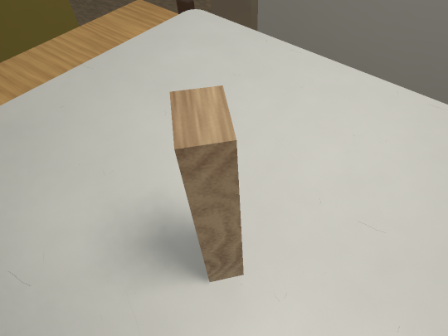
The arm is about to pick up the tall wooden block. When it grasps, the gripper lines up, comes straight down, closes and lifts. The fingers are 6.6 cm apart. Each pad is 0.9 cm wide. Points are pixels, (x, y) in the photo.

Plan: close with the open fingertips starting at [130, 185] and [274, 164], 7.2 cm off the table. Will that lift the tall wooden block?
Yes
